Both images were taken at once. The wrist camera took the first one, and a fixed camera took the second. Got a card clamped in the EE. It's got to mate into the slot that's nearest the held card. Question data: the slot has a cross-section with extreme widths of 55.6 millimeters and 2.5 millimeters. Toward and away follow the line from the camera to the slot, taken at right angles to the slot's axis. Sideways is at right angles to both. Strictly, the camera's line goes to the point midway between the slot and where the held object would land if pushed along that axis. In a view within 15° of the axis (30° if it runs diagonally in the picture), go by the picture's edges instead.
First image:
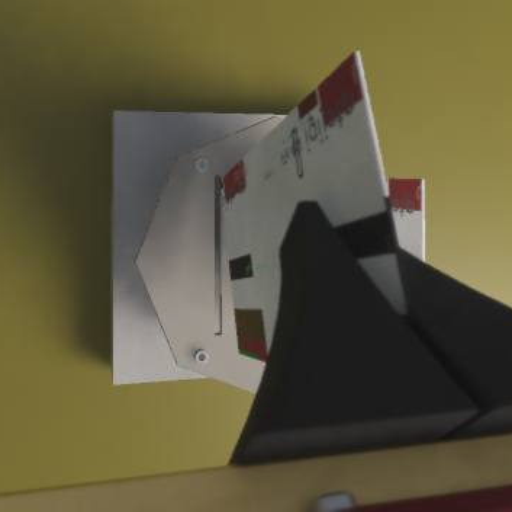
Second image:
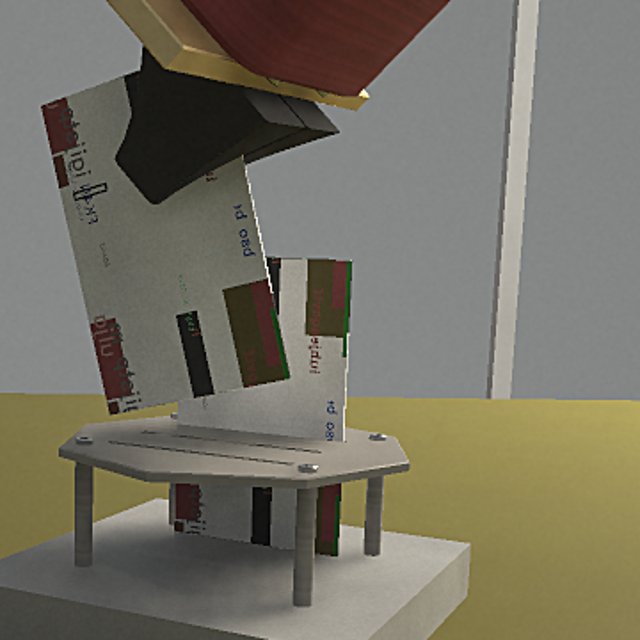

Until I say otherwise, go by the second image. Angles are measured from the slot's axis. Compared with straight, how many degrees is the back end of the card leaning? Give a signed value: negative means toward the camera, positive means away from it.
+6°
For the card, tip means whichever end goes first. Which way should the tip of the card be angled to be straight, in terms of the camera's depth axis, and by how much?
Away from the camera, 6°
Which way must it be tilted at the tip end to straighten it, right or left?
left
